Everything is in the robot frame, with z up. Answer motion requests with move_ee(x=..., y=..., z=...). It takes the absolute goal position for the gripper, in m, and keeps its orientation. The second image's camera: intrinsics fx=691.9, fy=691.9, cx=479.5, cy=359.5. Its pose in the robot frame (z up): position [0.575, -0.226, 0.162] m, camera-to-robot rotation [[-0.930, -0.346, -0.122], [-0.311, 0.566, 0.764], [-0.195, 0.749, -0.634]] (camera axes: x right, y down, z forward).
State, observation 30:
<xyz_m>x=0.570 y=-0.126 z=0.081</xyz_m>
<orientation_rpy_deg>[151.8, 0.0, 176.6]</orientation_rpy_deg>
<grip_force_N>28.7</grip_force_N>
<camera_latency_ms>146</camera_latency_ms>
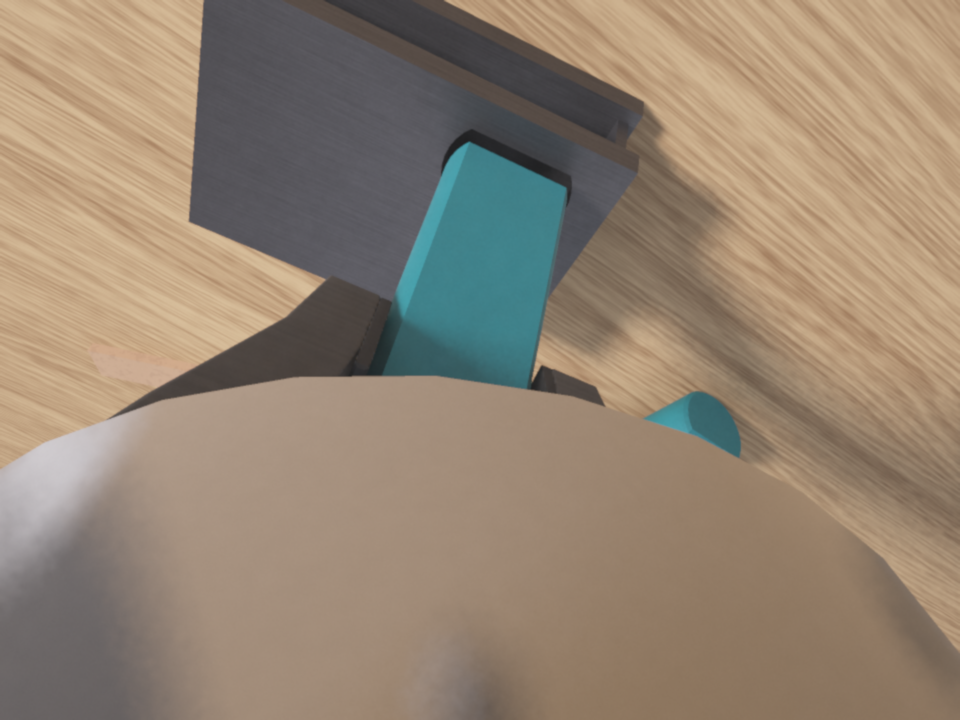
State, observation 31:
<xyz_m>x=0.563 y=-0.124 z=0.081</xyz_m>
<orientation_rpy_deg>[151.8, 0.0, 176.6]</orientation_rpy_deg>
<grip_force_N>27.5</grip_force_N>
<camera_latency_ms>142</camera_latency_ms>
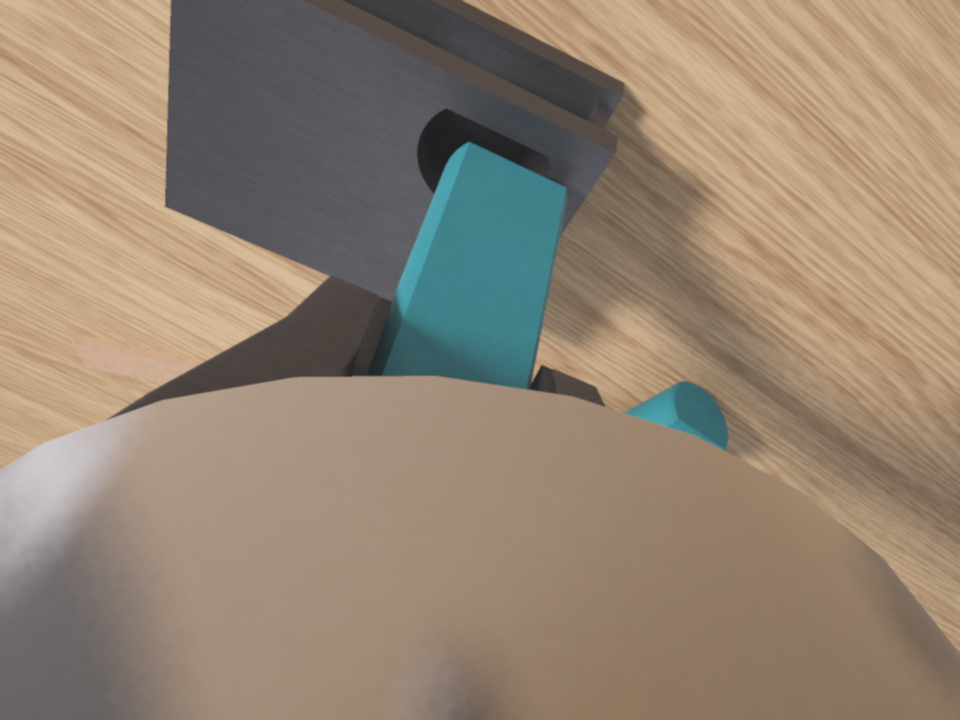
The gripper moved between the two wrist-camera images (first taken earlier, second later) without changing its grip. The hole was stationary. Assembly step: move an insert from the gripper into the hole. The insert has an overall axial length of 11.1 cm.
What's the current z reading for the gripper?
0.081

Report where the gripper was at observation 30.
x=0.570 y=-0.126 z=0.081

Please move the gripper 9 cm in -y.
move_ee(x=0.563, y=-0.214, z=0.081)
